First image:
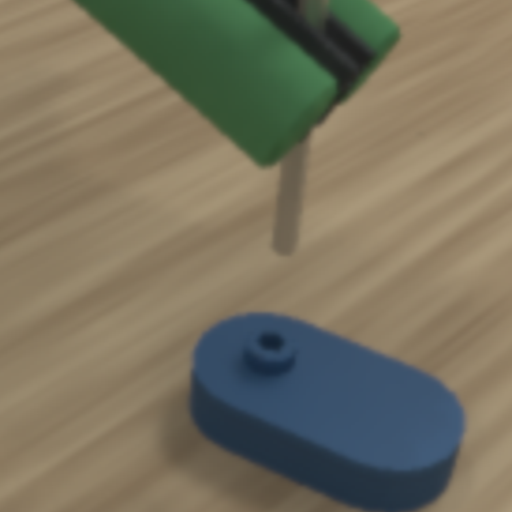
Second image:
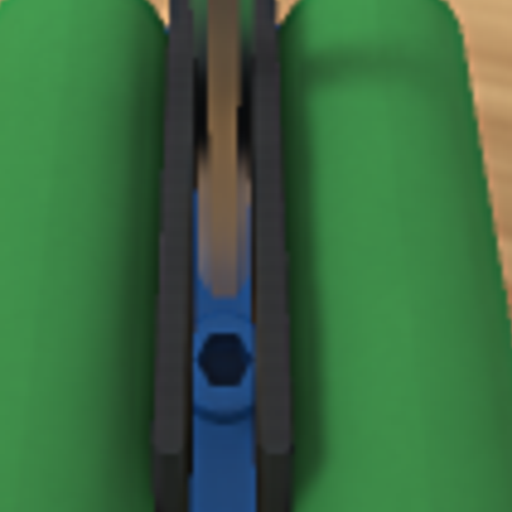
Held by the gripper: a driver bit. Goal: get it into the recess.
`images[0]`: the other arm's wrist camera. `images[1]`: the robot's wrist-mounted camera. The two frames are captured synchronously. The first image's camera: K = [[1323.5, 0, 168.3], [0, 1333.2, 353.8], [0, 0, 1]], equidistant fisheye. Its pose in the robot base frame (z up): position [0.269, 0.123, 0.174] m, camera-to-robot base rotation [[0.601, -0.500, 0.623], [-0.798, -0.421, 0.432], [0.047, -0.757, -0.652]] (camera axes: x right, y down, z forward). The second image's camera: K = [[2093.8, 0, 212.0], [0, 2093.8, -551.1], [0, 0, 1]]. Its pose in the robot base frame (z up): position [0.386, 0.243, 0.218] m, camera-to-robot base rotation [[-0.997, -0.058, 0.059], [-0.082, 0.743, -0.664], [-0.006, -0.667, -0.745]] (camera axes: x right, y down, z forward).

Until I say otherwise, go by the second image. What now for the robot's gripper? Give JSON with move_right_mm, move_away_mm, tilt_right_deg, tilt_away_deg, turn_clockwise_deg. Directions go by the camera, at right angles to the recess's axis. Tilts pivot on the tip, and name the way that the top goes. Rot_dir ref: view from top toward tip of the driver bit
{"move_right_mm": 0.0, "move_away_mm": -0.2, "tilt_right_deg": 0, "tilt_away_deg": 0, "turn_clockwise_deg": -1}
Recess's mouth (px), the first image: (271, 342)
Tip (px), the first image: (284, 249)
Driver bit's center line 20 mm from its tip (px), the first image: (300, 115)
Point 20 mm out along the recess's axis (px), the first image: (286, 221)
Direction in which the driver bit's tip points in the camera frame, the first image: [-0.05, 0.76, 0.65]
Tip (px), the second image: (223, 277)
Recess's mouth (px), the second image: (224, 359)
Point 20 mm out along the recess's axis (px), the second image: (223, 256)
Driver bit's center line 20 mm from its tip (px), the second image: (223, 155)
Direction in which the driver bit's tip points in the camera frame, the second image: [0.01, 0.67, 0.75]
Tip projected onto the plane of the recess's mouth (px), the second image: (224, 356)
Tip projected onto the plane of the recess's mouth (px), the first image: (272, 342)
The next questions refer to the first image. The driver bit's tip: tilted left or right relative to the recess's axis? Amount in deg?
0°
